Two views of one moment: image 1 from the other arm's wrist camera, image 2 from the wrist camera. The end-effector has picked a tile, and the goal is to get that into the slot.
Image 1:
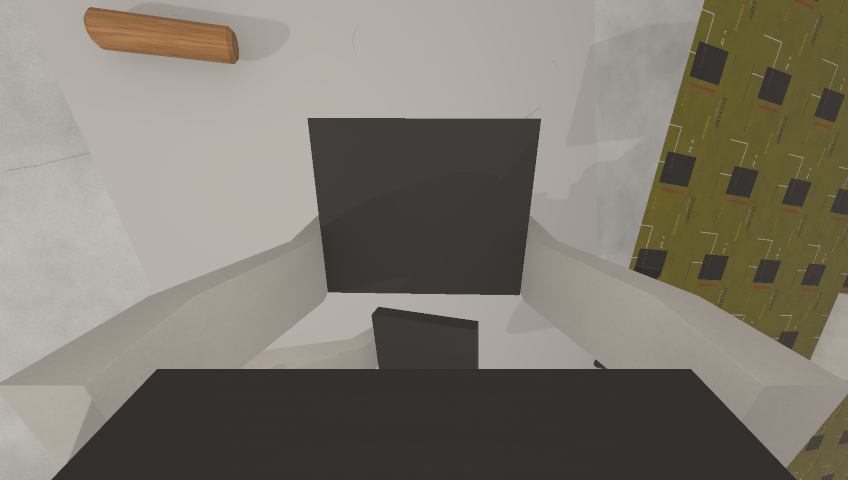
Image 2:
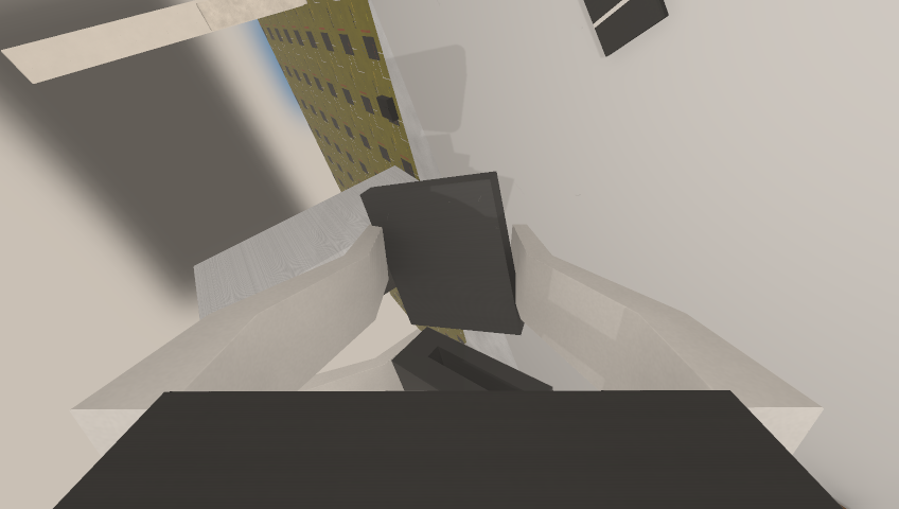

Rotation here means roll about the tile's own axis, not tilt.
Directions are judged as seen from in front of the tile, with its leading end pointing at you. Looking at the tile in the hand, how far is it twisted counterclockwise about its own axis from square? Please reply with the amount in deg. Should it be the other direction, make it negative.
23

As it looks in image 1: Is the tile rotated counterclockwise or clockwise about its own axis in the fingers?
counterclockwise
